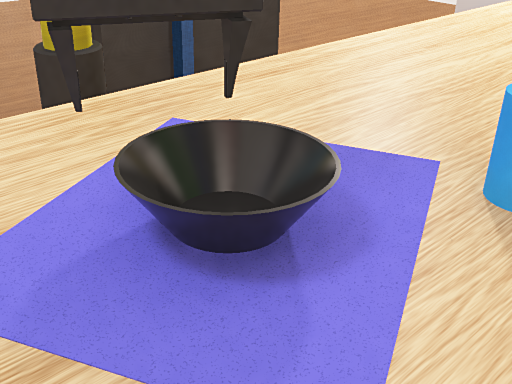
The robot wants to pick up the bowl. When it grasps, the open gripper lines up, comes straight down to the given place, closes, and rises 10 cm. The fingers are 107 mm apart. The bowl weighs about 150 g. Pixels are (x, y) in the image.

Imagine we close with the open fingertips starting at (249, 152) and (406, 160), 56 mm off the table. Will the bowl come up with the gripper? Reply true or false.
false
